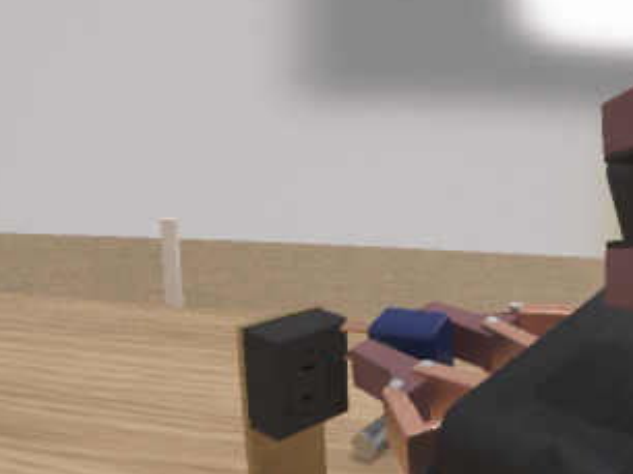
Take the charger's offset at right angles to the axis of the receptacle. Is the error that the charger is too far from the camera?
Yes
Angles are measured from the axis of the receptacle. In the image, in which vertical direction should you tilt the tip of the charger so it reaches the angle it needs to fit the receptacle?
Up
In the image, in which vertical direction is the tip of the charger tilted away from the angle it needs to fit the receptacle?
Down
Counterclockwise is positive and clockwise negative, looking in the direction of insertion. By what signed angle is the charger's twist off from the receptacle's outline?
+10°
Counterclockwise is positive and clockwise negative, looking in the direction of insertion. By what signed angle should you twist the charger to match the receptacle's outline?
-10°
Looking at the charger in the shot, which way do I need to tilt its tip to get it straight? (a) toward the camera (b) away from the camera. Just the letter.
b
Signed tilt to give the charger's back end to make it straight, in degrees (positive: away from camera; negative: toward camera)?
-15°
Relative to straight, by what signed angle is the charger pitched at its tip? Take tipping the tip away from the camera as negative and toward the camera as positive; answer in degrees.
+15°
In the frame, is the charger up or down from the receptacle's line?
It's up from the line in the frame.
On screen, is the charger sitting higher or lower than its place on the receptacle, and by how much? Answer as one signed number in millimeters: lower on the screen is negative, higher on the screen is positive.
+21.4 mm
